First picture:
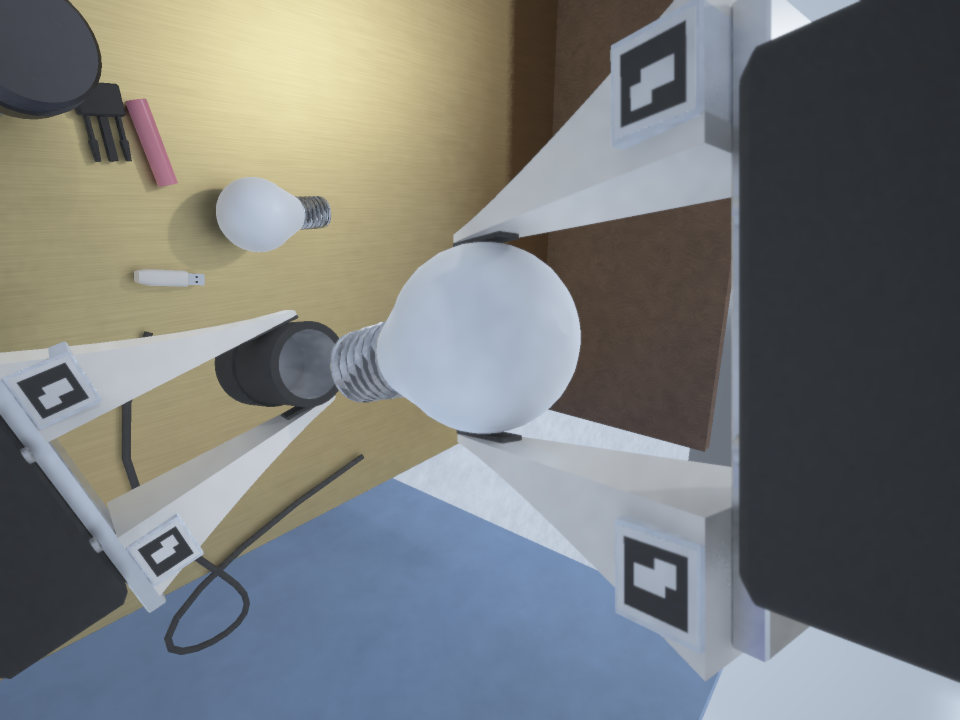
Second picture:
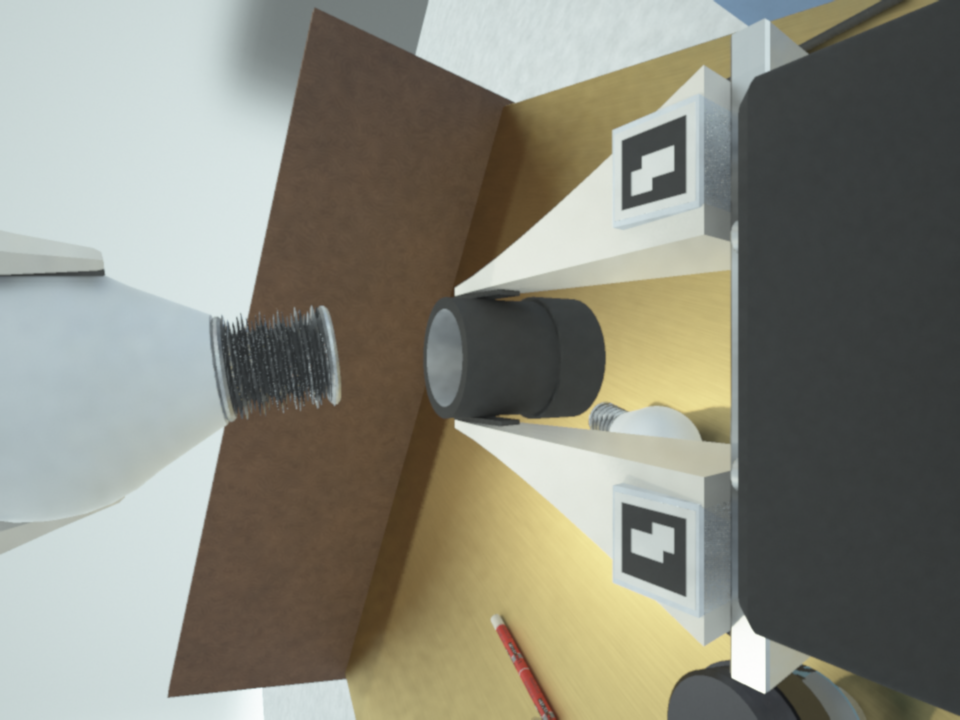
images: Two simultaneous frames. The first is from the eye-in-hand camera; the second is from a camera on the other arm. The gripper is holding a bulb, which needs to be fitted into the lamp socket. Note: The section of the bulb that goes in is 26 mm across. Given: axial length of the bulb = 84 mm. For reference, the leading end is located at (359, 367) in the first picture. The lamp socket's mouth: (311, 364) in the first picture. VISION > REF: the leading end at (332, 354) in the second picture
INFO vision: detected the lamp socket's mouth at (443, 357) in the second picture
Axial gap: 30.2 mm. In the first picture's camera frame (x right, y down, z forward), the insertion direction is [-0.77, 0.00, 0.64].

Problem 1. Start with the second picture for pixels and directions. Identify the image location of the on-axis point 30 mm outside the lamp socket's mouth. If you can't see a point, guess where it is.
(332, 357)

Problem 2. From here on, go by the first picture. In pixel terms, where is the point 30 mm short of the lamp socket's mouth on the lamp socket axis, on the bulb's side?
(359, 364)

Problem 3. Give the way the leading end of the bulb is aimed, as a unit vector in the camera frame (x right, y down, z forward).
[-0.76, 0.15, 0.63]

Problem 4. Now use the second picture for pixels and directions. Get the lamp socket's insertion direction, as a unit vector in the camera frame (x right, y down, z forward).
[0.91, 0.00, 0.42]

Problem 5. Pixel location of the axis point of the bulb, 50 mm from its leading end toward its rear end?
(98, 385)

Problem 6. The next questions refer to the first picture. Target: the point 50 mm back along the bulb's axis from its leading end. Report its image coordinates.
(463, 343)

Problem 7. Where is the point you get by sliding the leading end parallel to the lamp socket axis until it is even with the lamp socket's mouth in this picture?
(310, 366)

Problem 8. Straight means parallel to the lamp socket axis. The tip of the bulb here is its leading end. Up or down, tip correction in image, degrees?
Up 8.8°

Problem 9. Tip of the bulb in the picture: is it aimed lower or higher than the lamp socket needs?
lower

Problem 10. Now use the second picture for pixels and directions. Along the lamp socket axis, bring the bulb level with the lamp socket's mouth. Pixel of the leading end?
(444, 355)

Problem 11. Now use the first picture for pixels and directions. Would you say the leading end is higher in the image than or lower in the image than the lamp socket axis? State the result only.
Lower

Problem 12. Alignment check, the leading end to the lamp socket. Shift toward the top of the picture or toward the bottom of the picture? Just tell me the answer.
Up
